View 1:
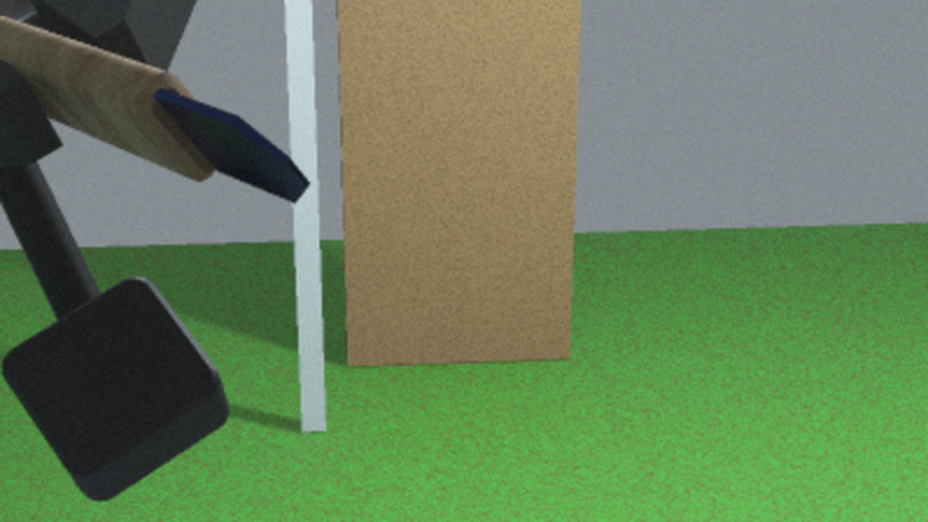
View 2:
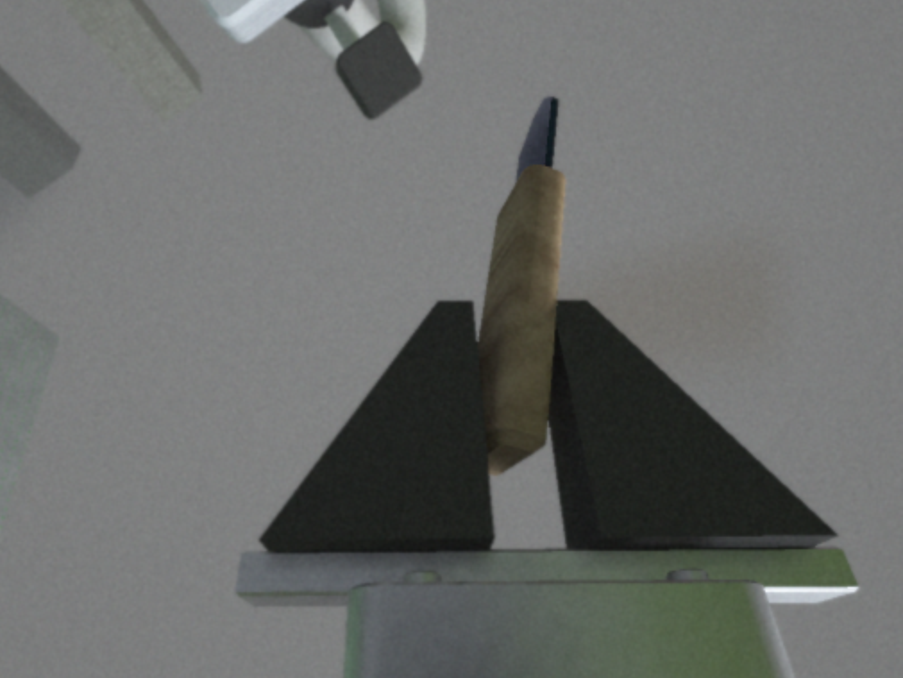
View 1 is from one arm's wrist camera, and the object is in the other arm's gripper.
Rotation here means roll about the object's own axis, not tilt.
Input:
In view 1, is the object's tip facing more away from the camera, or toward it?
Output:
Toward
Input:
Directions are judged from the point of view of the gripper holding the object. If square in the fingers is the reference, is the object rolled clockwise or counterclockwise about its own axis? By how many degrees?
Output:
Clockwise, 15°
